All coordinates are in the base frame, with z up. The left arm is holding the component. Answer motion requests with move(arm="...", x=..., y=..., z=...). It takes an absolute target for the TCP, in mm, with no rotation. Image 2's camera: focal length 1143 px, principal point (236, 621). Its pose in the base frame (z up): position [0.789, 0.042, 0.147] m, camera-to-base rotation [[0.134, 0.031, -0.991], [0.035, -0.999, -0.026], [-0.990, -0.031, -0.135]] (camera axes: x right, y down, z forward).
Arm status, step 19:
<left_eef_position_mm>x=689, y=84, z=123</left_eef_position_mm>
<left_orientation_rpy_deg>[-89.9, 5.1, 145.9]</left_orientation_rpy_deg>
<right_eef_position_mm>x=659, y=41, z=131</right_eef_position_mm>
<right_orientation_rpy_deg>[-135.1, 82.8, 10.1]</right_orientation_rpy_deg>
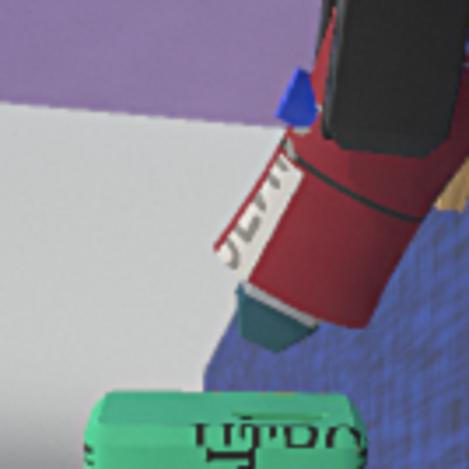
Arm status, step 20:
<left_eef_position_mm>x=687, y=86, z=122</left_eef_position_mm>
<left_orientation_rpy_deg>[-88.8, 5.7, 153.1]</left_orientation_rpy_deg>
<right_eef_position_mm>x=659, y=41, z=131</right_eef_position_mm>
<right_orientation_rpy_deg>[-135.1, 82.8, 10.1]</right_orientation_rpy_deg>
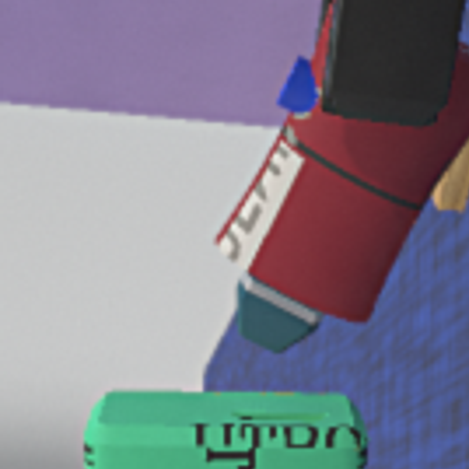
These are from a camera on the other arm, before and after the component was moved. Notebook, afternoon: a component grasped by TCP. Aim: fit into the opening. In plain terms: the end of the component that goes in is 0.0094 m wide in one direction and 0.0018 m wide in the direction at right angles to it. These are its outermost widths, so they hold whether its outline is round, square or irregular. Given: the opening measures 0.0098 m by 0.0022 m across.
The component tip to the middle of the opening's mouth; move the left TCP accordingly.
move(arm="left", x=687, y=78, z=120)
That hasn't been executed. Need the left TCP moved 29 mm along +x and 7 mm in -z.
move(arm="left", x=716, y=86, z=115)
